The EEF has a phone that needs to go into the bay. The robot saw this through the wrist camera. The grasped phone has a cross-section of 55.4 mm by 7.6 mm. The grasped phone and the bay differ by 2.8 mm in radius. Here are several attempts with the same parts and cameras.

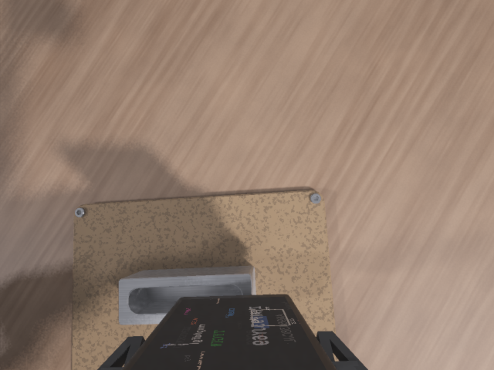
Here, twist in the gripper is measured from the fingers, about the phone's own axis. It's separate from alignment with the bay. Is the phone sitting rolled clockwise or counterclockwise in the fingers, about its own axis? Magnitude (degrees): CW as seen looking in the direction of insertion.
0°
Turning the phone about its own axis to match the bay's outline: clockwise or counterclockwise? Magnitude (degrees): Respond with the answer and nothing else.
counterclockwise, 2°
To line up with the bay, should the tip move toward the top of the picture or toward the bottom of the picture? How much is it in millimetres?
down, 1.2 mm
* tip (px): [234, 303]
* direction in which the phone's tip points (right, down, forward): [-0.02, 0.12, 0.99]
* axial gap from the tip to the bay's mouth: 9.4 mm

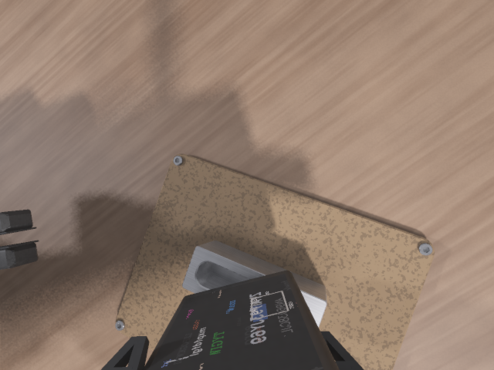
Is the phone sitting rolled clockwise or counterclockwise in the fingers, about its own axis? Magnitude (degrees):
counterclockwise, 13°
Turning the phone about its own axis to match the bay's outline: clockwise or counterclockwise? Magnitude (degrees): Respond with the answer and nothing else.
clockwise, 34°
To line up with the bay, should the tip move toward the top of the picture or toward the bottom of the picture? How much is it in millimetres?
down, 3.2 mm
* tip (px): [237, 290]
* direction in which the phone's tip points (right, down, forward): [0.00, 0.00, 1.00]
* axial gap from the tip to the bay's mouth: 6.0 mm

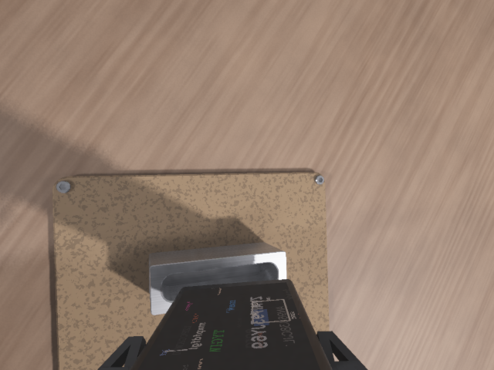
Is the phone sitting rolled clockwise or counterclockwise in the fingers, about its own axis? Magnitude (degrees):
counterclockwise, 3°
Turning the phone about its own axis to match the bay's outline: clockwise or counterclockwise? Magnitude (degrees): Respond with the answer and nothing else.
clockwise, 3°
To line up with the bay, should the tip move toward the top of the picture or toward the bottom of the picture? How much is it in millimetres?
up, 2.3 mm
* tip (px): [236, 290]
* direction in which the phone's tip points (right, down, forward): [0.00, 0.00, 1.00]
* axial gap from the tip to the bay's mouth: 9.2 mm
